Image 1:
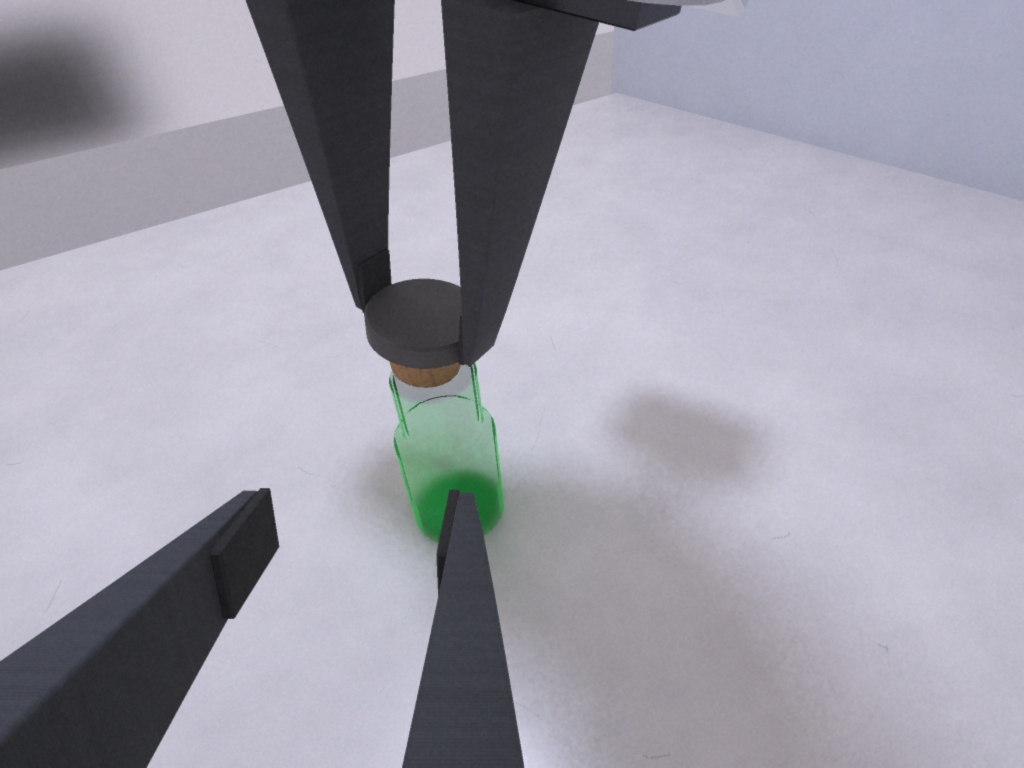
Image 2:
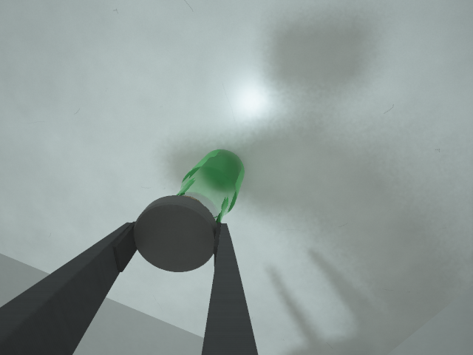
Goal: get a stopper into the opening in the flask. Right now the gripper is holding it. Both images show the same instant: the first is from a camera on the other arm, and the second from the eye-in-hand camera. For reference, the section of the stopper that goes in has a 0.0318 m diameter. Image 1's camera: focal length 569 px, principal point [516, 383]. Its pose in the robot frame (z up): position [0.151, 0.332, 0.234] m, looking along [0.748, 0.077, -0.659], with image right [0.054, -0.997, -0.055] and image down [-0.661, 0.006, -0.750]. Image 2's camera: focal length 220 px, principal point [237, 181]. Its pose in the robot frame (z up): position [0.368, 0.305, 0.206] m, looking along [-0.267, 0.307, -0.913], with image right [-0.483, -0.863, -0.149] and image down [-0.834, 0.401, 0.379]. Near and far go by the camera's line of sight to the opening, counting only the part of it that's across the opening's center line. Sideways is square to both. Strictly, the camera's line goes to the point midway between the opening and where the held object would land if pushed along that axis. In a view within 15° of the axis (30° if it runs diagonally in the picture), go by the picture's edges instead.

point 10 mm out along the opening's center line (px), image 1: [429, 354]
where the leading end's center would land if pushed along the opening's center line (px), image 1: [426, 368]

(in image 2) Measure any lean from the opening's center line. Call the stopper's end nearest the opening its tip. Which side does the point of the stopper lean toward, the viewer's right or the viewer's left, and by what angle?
The viewer's left, 6°

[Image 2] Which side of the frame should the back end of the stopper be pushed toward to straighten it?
Left
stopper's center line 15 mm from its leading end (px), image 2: [180, 228]
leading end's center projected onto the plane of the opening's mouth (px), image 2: [186, 213]

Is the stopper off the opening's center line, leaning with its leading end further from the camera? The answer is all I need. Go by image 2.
yes
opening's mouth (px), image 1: [433, 373]
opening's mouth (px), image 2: [193, 216]

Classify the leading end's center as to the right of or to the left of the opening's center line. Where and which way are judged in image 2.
left
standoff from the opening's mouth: 2 mm
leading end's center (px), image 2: [185, 215]
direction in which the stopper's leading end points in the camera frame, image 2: [0.00, -0.35, 0.94]
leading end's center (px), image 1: [425, 363]

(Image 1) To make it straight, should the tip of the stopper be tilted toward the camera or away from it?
The tip should be tilted 5° toward the camera.

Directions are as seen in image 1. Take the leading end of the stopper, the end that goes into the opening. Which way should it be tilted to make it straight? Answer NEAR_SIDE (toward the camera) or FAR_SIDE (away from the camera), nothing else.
NEAR_SIDE
